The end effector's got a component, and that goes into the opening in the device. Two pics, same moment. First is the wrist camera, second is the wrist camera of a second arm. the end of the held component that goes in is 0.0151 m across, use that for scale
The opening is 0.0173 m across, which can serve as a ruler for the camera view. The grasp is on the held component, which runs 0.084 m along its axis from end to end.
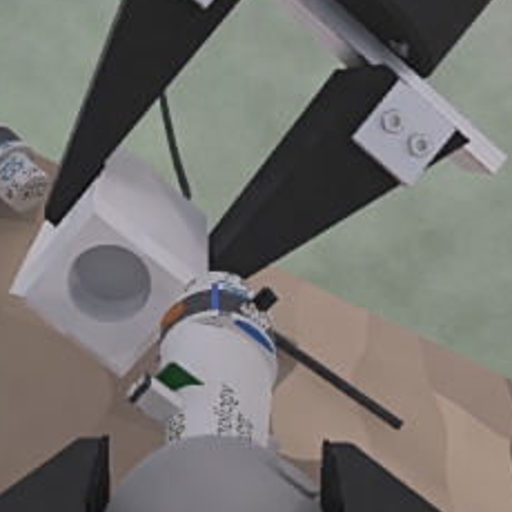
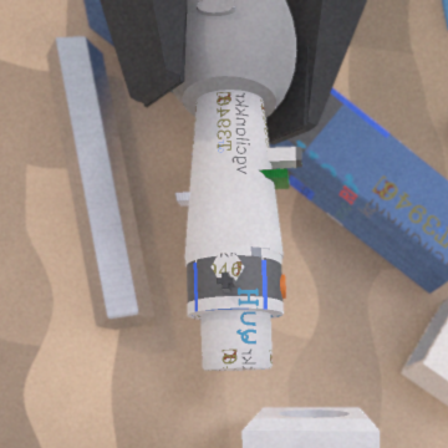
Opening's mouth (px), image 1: (109, 284)
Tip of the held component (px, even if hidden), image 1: (217, 304)
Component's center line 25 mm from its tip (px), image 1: (216, 371)
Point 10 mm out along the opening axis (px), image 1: (104, 302)
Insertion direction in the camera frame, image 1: [0.00, -0.32, 0.95]
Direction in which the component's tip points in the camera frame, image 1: [0.02, -0.39, 0.92]
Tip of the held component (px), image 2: (237, 369)
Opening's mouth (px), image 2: (314, 413)
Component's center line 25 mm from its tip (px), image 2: (234, 255)
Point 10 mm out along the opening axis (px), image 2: (314, 372)
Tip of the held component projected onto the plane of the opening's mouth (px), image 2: (237, 421)
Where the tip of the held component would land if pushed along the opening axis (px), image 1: (217, 283)
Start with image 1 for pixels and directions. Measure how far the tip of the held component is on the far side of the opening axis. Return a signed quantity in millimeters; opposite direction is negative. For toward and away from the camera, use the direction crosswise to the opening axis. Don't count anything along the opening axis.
-2.6
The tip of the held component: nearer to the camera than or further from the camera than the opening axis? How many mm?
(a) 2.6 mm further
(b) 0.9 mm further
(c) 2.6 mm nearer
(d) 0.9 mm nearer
c
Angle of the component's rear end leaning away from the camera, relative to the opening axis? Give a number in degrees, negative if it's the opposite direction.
4.5
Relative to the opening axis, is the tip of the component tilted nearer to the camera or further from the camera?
Nearer
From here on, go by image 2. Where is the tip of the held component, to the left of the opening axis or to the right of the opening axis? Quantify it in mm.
17.6 mm left
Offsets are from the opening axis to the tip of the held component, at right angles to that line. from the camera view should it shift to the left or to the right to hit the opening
to the right
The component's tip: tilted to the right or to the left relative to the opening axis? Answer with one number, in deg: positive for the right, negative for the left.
1.7
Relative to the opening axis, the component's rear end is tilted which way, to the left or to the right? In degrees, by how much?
1.7° left
